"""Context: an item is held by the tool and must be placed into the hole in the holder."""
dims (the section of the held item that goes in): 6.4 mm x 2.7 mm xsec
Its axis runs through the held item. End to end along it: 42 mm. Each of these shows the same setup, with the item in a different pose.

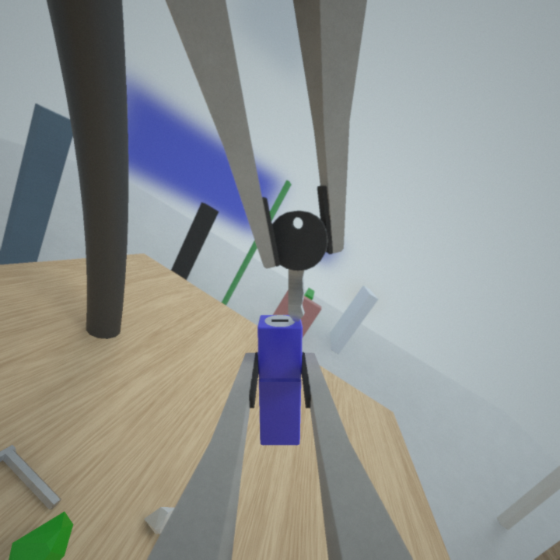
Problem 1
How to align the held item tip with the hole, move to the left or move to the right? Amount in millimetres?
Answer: Left, 7 mm
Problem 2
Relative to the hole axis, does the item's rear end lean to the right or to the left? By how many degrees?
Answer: 0°
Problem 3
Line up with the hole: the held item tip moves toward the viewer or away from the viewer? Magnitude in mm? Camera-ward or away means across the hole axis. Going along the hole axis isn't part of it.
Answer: Away, 1 mm

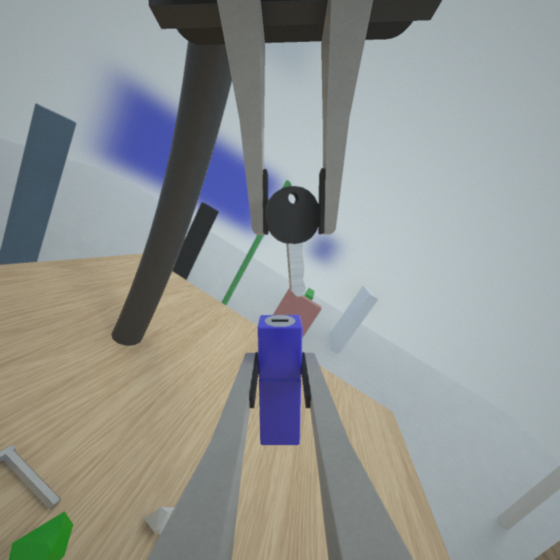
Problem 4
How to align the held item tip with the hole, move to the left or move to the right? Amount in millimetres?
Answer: Left, 8 mm
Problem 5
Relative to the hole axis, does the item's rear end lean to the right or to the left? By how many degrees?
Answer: Left, 5°
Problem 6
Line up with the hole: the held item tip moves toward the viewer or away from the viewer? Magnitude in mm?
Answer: Toward, 2 mm

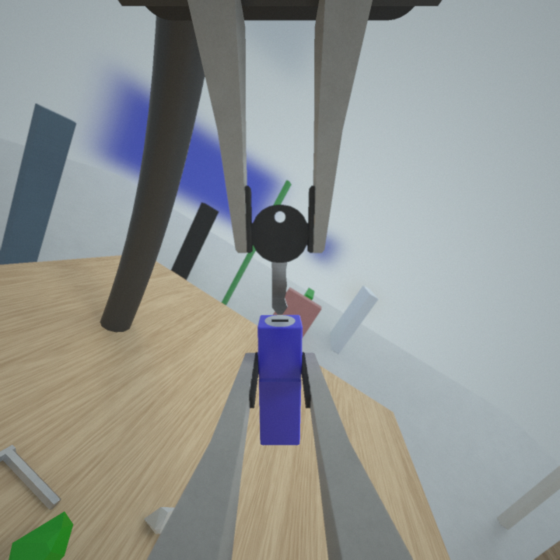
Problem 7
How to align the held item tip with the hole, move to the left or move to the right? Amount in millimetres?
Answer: 0 mm
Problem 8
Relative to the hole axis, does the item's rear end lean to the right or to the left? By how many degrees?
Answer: 0°
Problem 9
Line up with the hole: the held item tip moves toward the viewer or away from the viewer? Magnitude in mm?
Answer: 0 mm

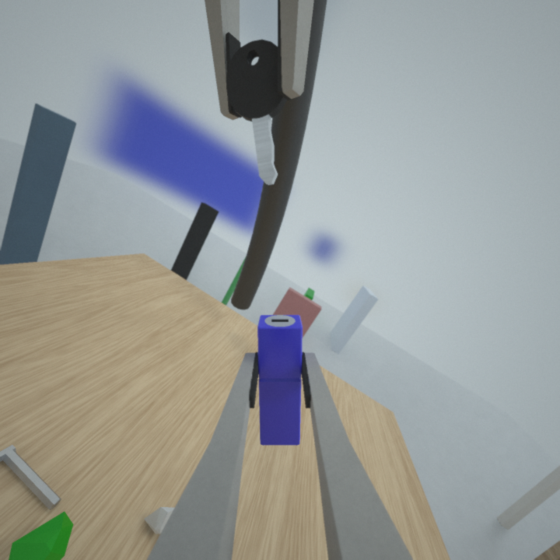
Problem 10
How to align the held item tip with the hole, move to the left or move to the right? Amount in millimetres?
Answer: Right, 4 mm
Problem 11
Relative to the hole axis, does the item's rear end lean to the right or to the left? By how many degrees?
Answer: Left, 7°
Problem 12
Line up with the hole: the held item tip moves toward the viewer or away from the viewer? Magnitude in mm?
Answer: 0 mm

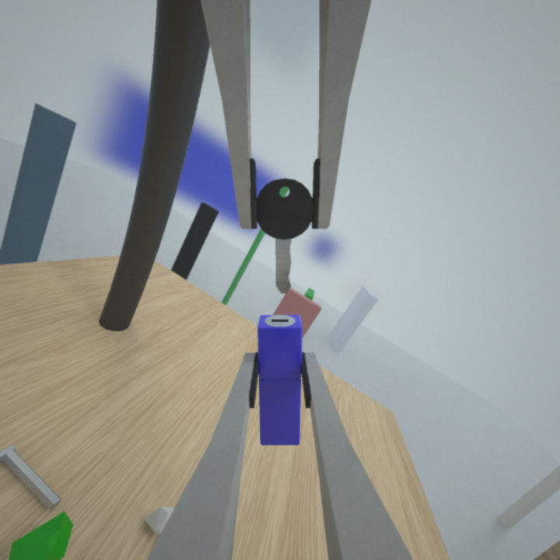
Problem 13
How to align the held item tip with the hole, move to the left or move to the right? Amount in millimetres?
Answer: Left, 2 mm
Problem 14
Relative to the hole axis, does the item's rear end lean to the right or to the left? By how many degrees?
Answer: 0°
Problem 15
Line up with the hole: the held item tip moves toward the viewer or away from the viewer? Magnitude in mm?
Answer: 0 mm

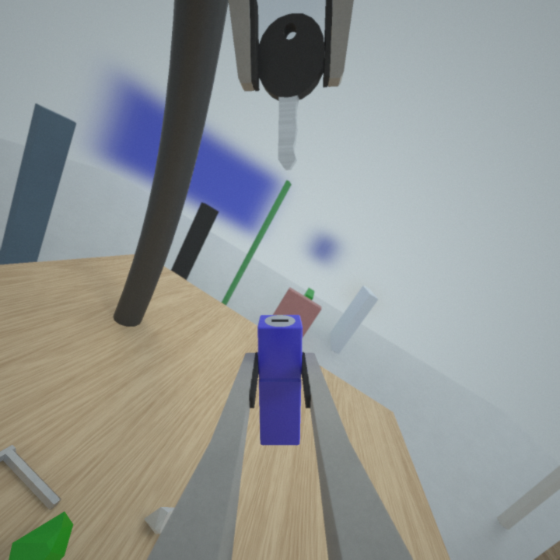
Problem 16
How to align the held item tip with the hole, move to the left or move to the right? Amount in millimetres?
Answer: Left, 3 mm
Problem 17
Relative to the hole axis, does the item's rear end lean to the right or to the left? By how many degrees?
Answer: Right, 1°
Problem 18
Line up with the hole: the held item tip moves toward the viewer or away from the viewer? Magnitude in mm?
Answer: Away, 2 mm

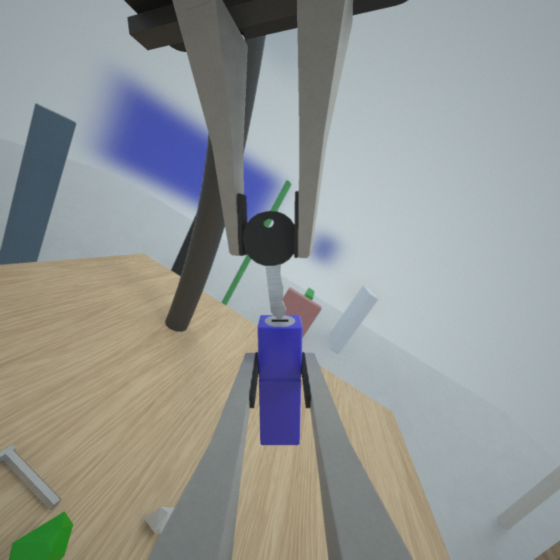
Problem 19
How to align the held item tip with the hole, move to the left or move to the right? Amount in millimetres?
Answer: 0 mm
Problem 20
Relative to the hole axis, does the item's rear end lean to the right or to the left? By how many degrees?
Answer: Left, 7°
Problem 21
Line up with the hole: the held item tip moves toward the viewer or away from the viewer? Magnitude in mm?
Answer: Away, 2 mm

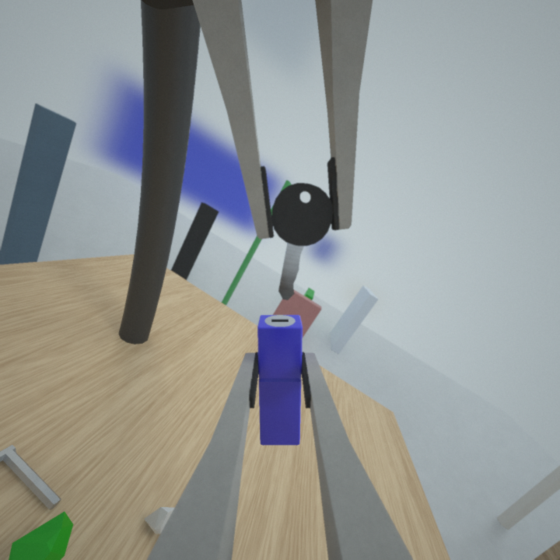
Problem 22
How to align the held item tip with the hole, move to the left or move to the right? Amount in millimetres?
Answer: Left, 2 mm
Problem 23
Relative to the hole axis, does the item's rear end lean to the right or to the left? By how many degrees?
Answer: Right, 10°
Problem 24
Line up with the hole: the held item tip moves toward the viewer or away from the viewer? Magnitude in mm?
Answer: Away, 3 mm
